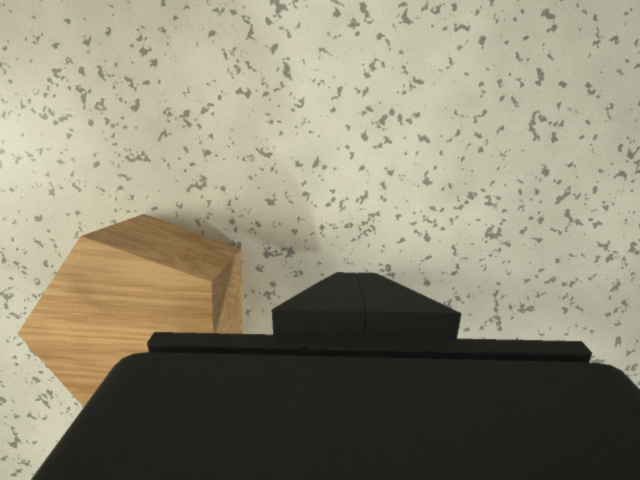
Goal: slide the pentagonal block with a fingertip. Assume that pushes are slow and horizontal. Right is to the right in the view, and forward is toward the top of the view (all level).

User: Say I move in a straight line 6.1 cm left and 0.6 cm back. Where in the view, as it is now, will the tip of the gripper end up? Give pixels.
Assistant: (207, 302)

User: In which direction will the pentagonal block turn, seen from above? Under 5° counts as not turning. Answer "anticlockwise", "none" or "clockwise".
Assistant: none
